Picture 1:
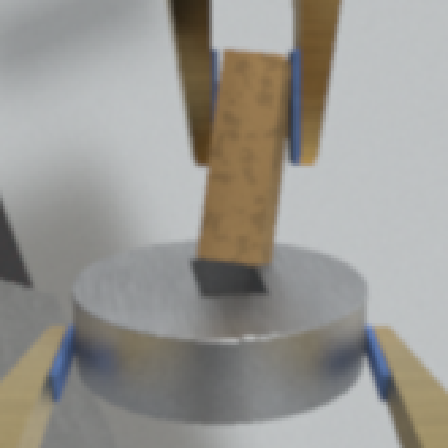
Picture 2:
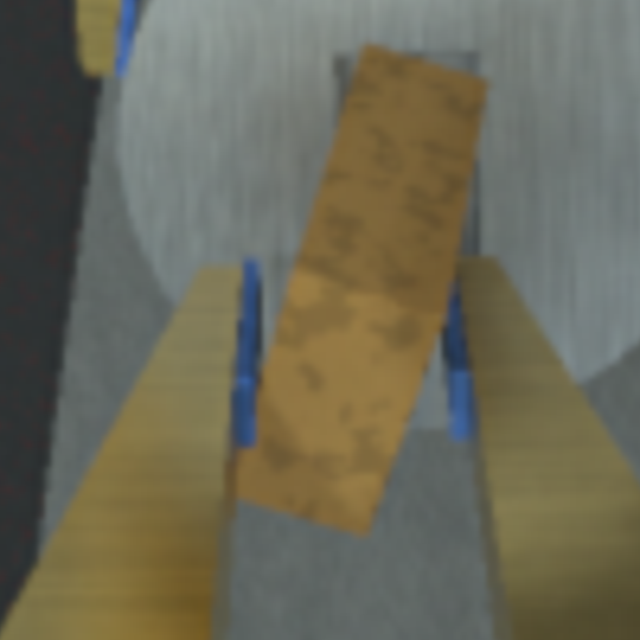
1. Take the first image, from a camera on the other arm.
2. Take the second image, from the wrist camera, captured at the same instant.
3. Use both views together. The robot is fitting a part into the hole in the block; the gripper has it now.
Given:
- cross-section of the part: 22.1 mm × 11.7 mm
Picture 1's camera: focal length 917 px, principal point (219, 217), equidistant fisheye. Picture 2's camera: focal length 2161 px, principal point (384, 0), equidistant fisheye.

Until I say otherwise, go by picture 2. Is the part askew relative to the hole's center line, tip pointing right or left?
Right

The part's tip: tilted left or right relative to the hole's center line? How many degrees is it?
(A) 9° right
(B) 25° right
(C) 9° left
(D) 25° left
A

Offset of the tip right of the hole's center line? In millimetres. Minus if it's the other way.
-1.5

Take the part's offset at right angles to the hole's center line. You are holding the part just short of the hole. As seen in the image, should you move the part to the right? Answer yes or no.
Yes

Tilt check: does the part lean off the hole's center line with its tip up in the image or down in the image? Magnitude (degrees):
15° up

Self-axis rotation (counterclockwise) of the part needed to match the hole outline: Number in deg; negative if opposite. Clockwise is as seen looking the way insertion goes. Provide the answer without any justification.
18

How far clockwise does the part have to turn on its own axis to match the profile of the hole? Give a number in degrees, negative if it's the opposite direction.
-18

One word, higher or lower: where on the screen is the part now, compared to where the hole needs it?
higher

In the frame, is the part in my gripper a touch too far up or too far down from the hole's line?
up

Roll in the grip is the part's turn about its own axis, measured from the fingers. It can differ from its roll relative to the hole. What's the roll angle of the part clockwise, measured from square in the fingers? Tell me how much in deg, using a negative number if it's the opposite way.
17

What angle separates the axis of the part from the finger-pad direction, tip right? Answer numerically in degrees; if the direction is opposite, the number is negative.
9
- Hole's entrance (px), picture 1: (227, 275)
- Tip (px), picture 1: (235, 260)
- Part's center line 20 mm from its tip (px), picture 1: (249, 159)
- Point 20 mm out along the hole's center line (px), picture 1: (227, 177)
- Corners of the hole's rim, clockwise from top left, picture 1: (188, 258), (250, 256), (270, 294), (200, 297)
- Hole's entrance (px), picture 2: (407, 176)
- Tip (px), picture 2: (393, 162)
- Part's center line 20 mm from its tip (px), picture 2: (364, 277)
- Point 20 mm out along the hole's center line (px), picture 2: (419, 232)
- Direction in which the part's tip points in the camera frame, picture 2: [0.12, -0.41, 0.90]
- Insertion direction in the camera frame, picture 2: [-0.04, -0.16, 0.99]
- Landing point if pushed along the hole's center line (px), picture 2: (392, 153)
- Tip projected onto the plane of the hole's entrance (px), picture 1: (235, 279)

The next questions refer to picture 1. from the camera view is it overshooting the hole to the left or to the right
to the right
